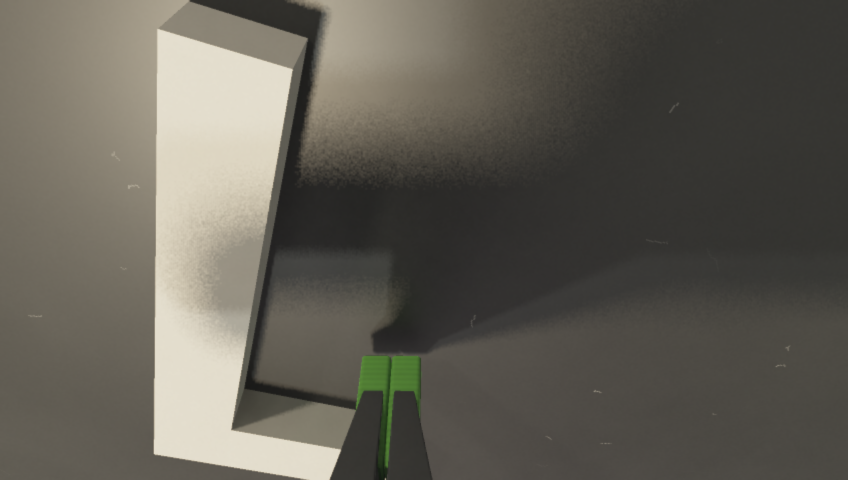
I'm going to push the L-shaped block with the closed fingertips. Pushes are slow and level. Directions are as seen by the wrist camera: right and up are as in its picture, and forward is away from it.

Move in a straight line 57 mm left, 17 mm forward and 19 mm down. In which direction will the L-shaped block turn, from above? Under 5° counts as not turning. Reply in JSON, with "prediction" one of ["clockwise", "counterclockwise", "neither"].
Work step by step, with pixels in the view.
The push goes from (392, 365) to (189, 420).
In the view, it goes mostly left.
The center of mass is at (245, 344).
The push's line passes below the center of mass.
Pushing left, below the center of mass, turns it clockwise.
Answer: {"prediction": "clockwise"}

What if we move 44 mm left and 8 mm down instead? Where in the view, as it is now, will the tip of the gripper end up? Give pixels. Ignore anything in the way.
(215, 398)
